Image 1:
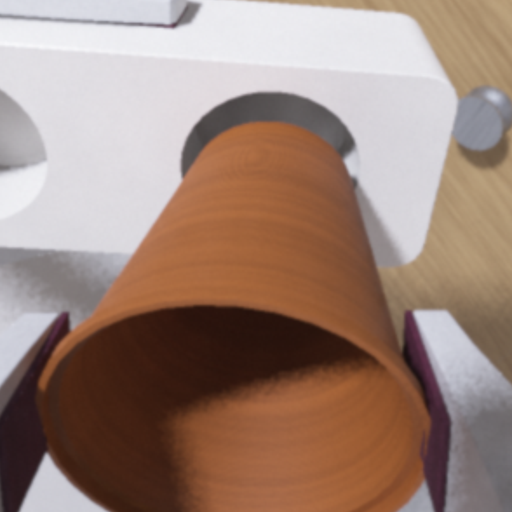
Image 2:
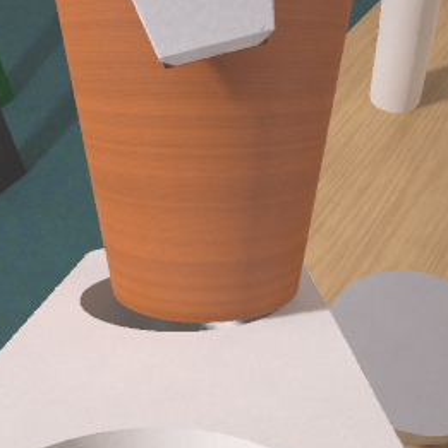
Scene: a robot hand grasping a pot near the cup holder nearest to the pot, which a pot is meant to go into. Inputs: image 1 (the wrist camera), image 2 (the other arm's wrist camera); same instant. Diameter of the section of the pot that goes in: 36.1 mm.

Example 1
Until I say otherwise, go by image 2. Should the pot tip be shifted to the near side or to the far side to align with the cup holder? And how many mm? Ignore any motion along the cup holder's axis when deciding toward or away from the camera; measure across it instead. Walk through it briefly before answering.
Image 2: tip at [205, 282], cup holder at [184, 293]
Image 1: tip at [271, 191], cup holder at [270, 170]
Let g be the gap along the axis, d the offset away from image 2's camera, and s the offset to the right in image 2
s ≈ 4.2 mm
In image 2 it looks 2.0 mm out along the axis: 0.95 g + 0.31 d - 0.01 s = 2.0
In image 1 it looks 0.4 mm across the axis (right is positive): 1.0 d - 0.01 s = 0.4
Solving: g = 2.0 mm, d = 0.4 mm
Answer: near side, 0.4 mm
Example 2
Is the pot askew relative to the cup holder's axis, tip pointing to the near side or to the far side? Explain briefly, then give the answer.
If it were straight, the pot would be seen about 73° from end-on
It's seen about 68° from end-on
Its tail end leans 73 - 68 = 5° to the near side, so its tip points to the far side
Answer: far side
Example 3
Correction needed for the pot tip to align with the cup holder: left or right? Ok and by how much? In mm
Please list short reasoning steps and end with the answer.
Tip at [205, 282], cup holder at [184, 293]
Gap along the axis ≈ 2.0 mm
Pushed straight in, it lands at [205, 292]
Its miss has a component of 21.6 px right
Scale that way ≈ 5.1 px/mm
Offset = 21.6 / 5.1 = 4.2 mm
Answer: left, 4.2 mm
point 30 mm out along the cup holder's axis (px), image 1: [267, 269]
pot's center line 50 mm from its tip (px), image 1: [239, 399]
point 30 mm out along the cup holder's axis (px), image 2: [183, 140]
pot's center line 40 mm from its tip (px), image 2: [205, 76]
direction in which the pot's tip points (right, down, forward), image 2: [0.00, 0.98, 0.21]
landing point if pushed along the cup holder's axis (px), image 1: [271, 185]
